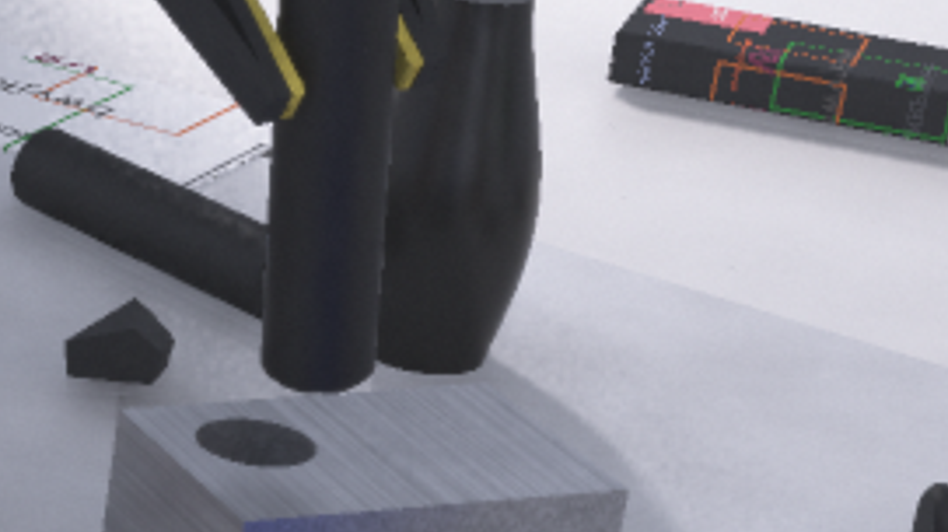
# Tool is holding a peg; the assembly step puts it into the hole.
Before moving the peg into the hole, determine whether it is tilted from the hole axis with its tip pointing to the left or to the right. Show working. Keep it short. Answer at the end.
Tip at (317,369)
30 mm back along its center line: (330,152)
If it were straight, that would be at (354,138)
The difference has a component of 22.0 px to the left
At about 8.44 px/mm, that's 22.0 / 8.44 = 2.6 mm
Its upper end leans asin(2.6 / 30) = 5° that way, so its tip points to the right
Answer: Right

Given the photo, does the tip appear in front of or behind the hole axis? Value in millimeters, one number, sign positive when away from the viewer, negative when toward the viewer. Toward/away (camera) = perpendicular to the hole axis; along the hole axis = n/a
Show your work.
Tip at (317,369), hole at (255,442)
Gap along the axis ≈ 11.0 mm
Pushed straight in, it lands at (304,451)
Its miss has a component of 1.6 px toward the viewer
Scale that way ≈ 3.02 px/mm
Offset = 1.6 / 3.02 = 0.5 mm
Answer: -0.5

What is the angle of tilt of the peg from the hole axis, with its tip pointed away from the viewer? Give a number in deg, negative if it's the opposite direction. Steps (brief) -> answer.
If it were straight, the peg would be seen about 69° from end-on
It's seen about 60° from end-on
Its upper end leans 69 - 60 = 9° toward the viewer, so its tip points away from the viewer
Answer: +9

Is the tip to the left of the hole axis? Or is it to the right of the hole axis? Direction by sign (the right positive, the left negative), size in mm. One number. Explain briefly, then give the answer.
Tip at (317,369), hole at (255,442)
Gap along the axis ≈ 11.0 mm
Pushed straight in, it lands at (304,451)
Its miss has a component of 49.5 px to the right
Scale that way ≈ 8.08 px/mm
Offset = 49.5 / 8.08 = 6.1 mm
Answer: +6.1
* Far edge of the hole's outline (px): (259,420)
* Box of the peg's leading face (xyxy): [268, 345, 366, 394]
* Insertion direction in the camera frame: [-0.07, 0.89, 0.44]
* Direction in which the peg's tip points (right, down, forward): [0.05, 0.82, 0.57]
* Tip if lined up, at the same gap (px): (268,361)
